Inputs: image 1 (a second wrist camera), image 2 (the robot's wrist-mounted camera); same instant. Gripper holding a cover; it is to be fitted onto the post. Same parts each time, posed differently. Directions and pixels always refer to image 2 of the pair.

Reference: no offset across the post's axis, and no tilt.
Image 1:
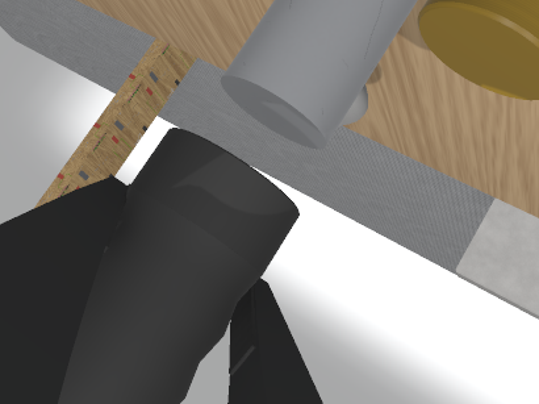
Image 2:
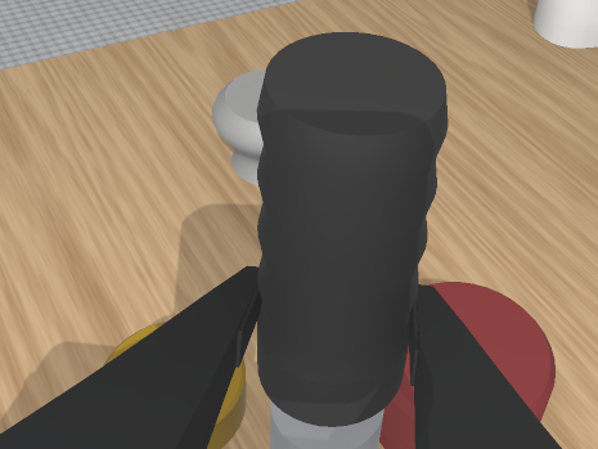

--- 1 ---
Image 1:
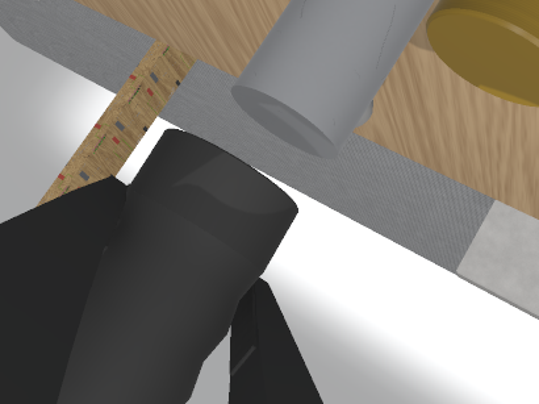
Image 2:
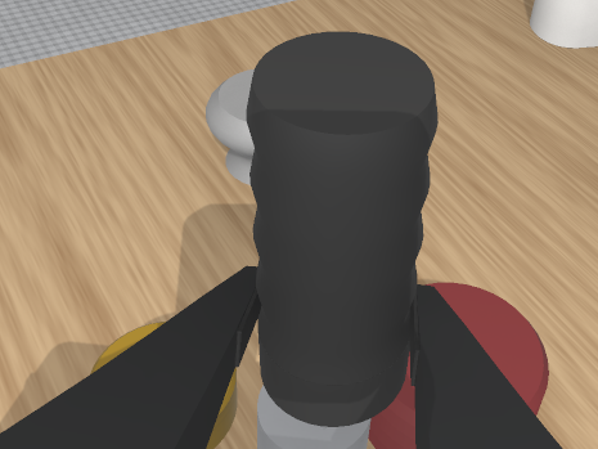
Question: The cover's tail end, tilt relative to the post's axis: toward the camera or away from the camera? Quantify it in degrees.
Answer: 0 degrees
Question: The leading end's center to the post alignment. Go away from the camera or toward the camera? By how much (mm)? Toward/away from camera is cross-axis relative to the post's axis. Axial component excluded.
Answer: 1.1 mm toward
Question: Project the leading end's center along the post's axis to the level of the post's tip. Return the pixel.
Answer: (330, 399)
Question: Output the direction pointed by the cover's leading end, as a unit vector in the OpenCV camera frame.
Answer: [-0.07, 0.78, 0.63]
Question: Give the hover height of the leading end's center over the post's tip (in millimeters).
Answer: 11.8

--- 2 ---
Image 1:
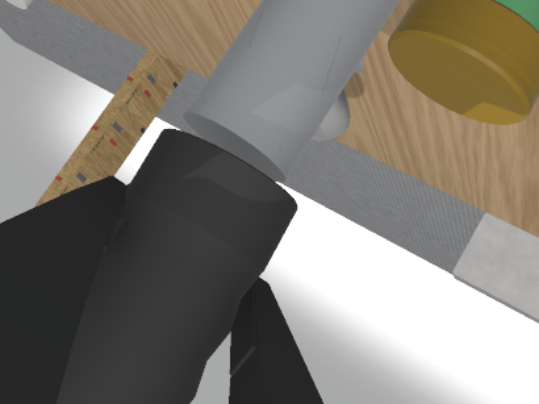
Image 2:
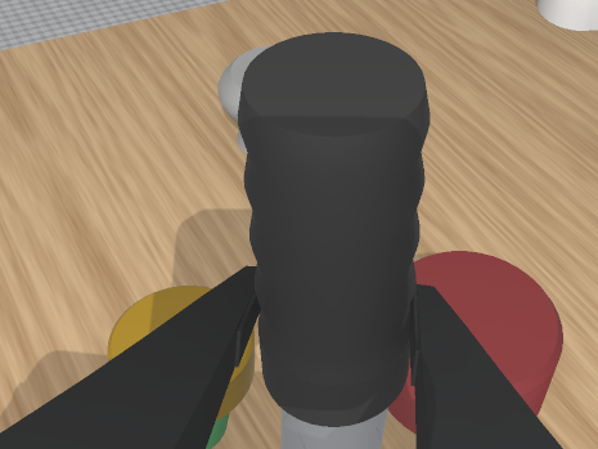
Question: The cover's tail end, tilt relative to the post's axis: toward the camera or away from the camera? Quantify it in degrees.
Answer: 0 degrees
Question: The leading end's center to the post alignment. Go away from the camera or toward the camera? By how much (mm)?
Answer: 6.4 mm away
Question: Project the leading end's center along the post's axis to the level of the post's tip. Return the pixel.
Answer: (334, 377)
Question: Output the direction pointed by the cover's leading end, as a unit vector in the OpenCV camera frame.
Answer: [-0.05, 0.77, 0.63]
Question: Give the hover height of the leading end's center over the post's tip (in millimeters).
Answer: 4.7

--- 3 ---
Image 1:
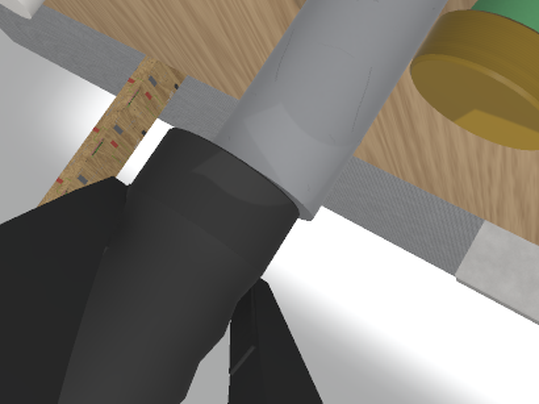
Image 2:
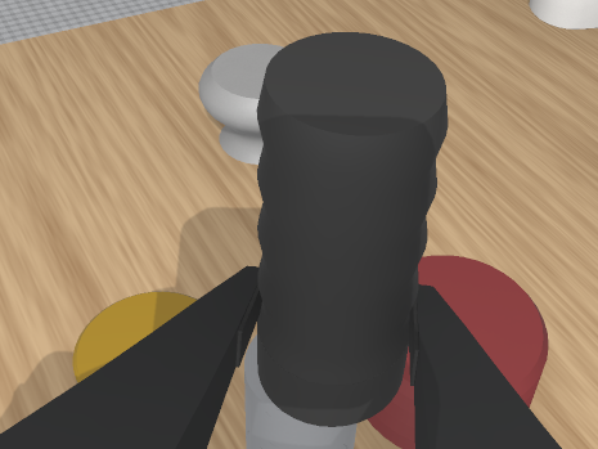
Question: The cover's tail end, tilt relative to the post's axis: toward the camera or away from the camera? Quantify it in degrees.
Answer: 0 degrees
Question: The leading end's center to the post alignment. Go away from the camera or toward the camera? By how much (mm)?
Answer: 0.2 mm away
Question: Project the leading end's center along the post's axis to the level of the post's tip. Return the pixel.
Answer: (331, 364)
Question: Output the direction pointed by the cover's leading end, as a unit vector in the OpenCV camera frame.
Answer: [-0.11, 0.77, 0.62]
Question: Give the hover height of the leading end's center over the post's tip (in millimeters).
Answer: 0.6

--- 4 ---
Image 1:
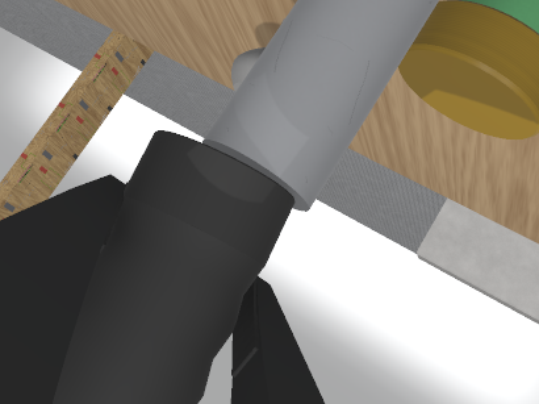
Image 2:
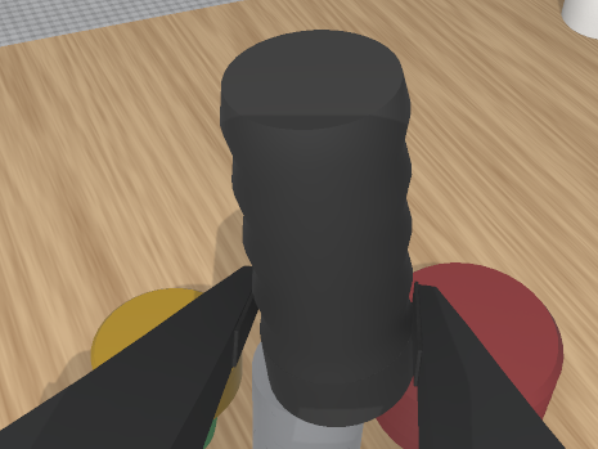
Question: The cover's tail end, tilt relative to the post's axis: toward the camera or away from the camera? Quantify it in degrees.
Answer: 1 degree away
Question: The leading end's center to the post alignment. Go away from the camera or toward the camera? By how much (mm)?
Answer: 0.7 mm away
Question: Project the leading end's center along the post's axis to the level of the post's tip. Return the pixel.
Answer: (341, 369)
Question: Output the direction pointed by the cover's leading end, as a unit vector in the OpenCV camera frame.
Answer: [0.02, 0.79, 0.62]
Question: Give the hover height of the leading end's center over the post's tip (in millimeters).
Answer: 1.8

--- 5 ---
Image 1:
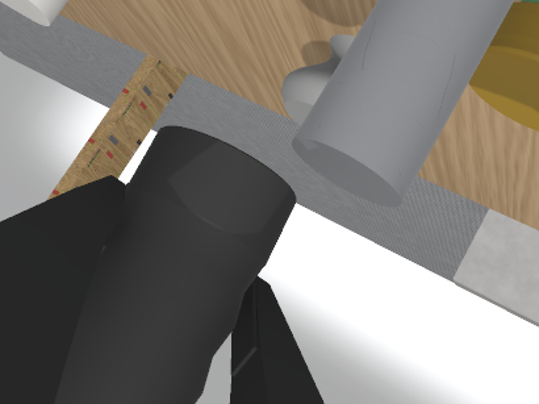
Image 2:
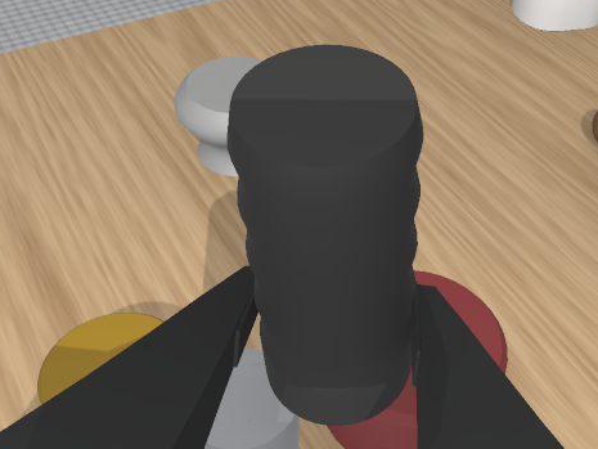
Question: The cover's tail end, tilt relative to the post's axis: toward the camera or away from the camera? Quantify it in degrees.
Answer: 4 degrees toward
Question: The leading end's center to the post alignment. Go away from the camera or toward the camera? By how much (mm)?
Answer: 0.6 mm toward
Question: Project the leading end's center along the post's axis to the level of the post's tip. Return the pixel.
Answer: (337, 390)
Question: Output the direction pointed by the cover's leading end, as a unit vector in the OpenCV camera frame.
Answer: [-0.02, 0.72, 0.69]
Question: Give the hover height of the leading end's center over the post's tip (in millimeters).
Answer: 10.1
